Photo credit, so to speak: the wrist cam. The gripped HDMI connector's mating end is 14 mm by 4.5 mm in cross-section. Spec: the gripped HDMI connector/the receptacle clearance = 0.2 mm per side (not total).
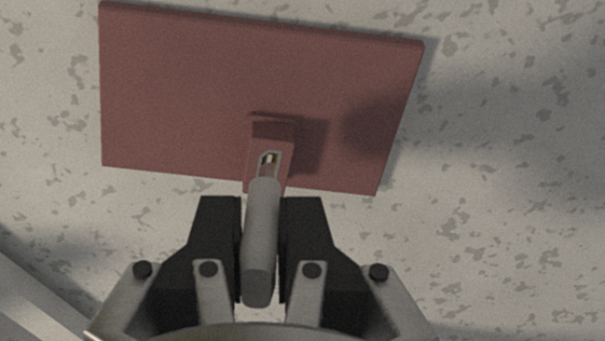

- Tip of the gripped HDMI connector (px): (266, 180)
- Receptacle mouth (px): (267, 169)
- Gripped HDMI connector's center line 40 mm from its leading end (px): (256, 282)
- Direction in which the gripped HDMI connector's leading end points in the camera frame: [0.09, -0.57, 0.82]
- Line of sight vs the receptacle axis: 39 degrees
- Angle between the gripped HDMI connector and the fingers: 4 degrees
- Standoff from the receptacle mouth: 13.3 mm
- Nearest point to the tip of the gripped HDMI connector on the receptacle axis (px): (267, 196)
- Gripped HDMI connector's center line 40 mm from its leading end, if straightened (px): (267, 284)

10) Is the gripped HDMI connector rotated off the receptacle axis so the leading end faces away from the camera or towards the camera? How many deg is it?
Away, 1 degree

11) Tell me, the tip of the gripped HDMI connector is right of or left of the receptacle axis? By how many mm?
Left, 0.4 mm

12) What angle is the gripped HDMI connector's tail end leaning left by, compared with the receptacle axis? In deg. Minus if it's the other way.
4

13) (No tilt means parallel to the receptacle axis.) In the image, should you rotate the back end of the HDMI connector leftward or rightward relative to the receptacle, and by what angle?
Rightward, 4°

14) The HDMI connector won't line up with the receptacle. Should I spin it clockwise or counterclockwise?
Spin it 8° clockwise.

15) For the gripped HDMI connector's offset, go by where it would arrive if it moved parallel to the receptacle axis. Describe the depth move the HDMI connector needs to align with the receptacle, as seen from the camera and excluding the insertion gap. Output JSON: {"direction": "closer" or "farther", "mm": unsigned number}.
{"direction": "farther", "mm": 6.8}
